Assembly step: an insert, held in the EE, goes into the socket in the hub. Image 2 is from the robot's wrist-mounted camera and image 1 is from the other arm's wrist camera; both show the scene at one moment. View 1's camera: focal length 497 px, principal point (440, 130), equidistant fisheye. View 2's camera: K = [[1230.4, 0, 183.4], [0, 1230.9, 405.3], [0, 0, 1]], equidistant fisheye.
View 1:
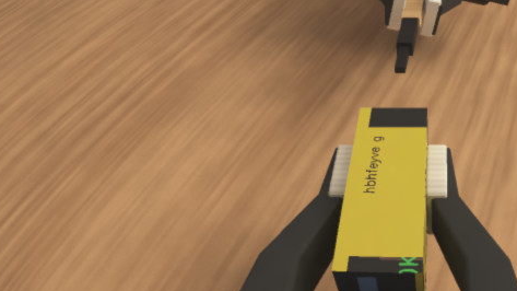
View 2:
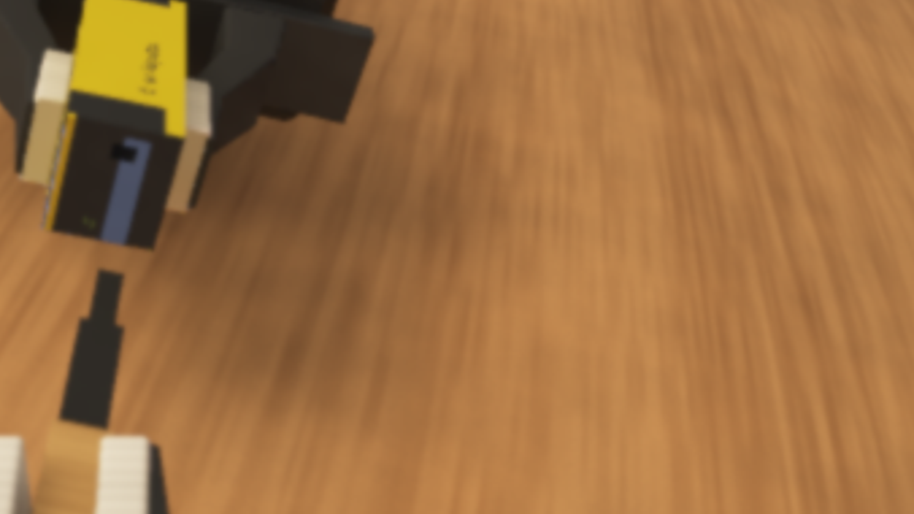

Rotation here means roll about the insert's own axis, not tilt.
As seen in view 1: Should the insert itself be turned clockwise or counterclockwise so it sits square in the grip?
Clockwise
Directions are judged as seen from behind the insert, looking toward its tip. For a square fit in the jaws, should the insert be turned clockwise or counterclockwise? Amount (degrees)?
Counterclockwise, 13°
